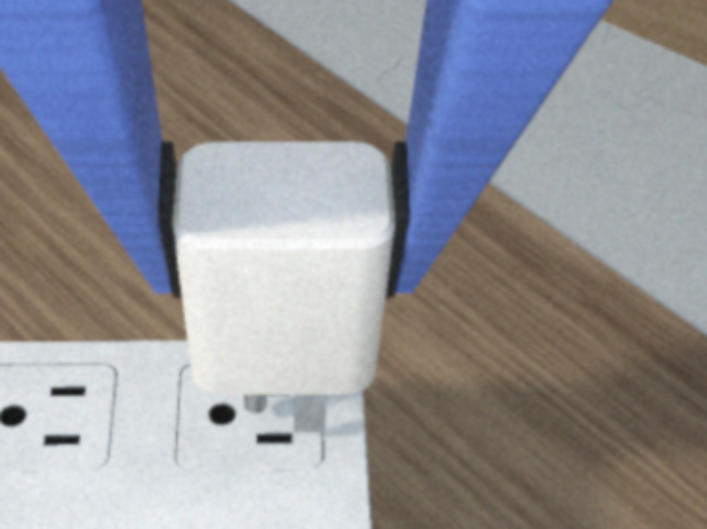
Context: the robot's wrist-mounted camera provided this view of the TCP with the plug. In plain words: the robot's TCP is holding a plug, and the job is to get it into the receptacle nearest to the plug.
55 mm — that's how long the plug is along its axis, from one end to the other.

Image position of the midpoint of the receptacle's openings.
(250, 414)
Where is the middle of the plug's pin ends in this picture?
(284, 406)
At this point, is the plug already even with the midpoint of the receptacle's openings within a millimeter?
No
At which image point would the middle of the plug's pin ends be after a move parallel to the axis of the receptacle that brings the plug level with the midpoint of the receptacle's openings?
(284, 416)
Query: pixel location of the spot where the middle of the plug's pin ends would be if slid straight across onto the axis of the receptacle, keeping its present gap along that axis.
(249, 403)
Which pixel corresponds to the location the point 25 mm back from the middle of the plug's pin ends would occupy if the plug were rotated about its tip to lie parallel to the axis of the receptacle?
(284, 321)
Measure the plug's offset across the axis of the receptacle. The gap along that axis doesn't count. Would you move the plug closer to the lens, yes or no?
No
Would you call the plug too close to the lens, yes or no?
Yes
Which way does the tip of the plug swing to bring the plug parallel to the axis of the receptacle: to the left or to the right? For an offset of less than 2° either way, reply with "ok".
ok
